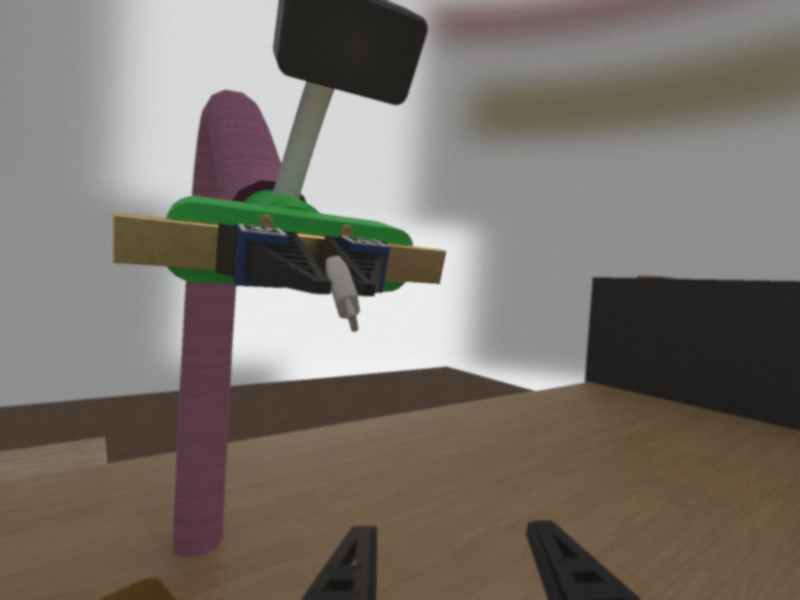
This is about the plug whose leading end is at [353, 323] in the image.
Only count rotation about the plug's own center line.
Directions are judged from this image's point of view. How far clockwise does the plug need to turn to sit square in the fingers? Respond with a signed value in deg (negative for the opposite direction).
+24
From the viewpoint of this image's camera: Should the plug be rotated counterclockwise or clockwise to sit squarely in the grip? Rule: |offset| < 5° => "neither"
clockwise
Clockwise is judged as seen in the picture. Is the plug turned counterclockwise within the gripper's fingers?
yes
